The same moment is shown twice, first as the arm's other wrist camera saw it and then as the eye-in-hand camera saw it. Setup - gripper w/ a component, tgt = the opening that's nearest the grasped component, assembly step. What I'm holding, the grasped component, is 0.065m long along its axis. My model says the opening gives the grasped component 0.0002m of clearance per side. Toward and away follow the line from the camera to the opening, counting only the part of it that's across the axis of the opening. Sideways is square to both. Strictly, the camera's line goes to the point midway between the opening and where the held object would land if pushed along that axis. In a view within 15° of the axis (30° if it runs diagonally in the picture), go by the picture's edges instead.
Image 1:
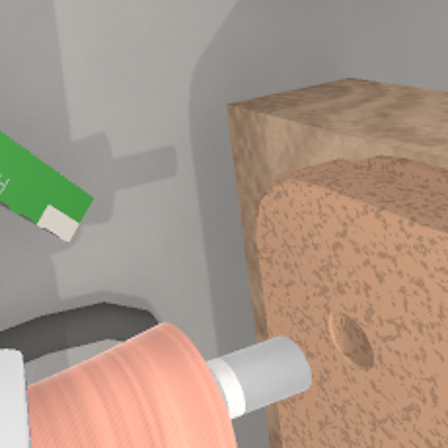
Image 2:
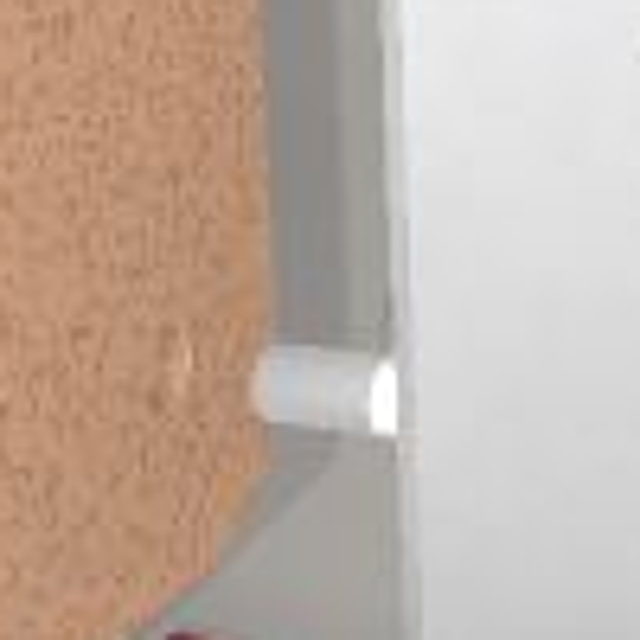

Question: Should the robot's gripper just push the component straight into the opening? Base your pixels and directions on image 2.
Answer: Yes. It's lined up and straight, so push it straight in.
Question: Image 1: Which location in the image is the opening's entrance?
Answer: (350, 340)
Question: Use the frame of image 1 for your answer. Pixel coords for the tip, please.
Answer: (293, 361)
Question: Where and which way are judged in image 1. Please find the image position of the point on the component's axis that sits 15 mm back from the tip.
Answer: (189, 400)
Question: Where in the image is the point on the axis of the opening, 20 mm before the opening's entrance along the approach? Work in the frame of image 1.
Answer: (218, 389)
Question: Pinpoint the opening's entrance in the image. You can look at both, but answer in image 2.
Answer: (166, 368)
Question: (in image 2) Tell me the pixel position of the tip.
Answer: (271, 381)
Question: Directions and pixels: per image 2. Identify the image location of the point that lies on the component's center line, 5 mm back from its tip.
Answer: (331, 388)
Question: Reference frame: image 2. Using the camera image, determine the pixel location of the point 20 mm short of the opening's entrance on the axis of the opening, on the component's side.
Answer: (405, 398)
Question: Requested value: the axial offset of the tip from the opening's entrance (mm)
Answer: 8.9
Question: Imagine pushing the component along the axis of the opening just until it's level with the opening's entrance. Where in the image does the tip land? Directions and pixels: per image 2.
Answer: (166, 367)
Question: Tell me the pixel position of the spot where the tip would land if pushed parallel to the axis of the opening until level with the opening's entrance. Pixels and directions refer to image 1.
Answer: (350, 340)
